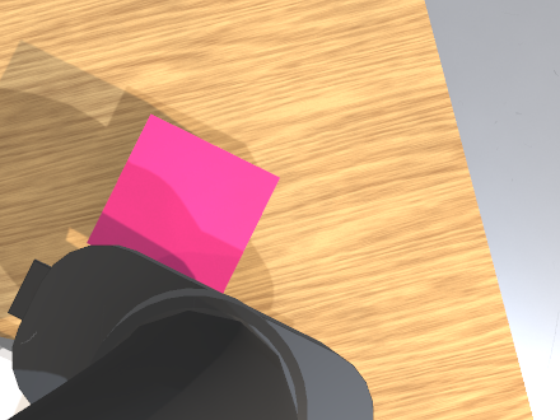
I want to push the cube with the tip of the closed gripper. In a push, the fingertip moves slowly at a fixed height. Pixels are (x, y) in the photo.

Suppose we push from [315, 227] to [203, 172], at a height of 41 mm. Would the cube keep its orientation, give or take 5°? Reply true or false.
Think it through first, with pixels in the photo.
In the photo, it goes mostly left.
The center of mass is at [183, 212].
The push's line passes above the center of mass.
Pushing left, above the center of mass, turns it counterclockwise.
Answer: false
